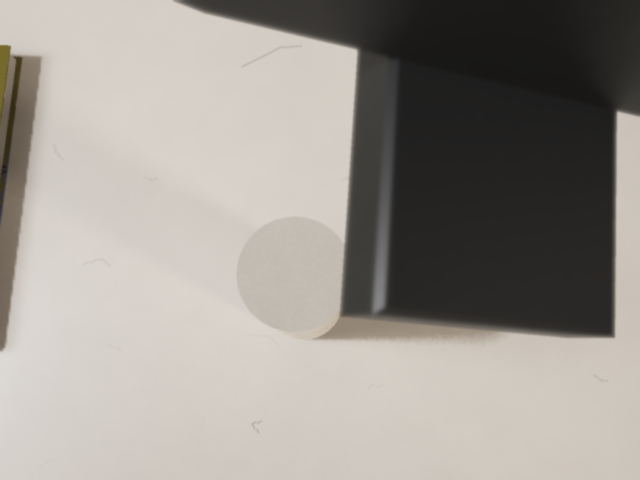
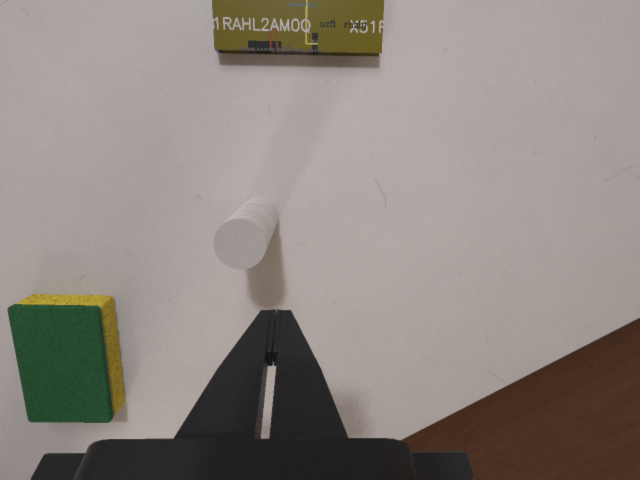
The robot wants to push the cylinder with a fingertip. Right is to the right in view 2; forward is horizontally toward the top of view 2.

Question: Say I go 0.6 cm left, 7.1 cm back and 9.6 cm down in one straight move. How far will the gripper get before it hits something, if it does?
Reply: All the way
